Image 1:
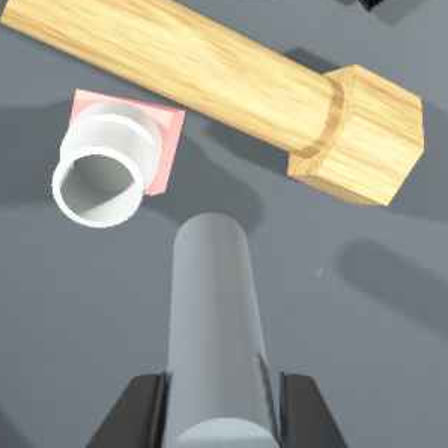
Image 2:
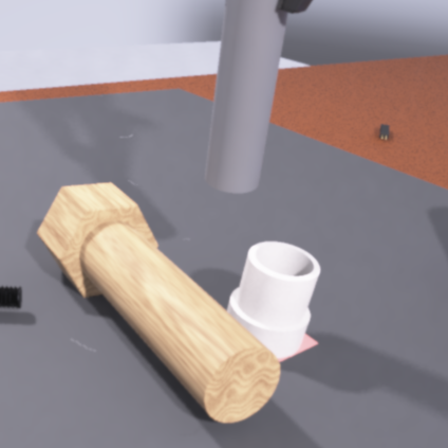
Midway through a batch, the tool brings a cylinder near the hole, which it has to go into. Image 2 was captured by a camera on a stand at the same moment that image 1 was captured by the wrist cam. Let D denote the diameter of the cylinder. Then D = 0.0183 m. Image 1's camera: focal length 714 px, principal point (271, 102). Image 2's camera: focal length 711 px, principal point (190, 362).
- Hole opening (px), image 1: (98, 188)
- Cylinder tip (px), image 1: (210, 246)
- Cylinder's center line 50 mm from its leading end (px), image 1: (217, 371)
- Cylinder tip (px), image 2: (231, 180)
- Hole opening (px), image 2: (284, 260)
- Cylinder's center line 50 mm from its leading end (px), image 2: (254, 21)
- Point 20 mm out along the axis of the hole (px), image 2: (301, 203)
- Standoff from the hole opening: 0.013 m
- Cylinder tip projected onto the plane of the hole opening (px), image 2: (223, 215)
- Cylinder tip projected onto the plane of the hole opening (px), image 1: (212, 220)
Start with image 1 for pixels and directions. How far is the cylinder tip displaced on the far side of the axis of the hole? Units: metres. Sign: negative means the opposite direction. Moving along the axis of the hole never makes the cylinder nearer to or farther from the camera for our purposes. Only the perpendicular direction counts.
0.003
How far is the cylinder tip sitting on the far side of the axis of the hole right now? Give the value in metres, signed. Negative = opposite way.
0.003
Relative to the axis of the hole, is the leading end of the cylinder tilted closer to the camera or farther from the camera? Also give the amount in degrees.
Farther, 5°
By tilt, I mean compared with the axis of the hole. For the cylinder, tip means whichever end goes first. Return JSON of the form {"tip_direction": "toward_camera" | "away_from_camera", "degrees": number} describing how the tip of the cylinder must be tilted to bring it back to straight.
{"tip_direction": "toward_camera", "degrees": 5}
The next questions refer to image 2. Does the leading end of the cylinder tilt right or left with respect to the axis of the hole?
Right
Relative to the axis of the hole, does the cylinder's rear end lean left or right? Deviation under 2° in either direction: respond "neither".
Left
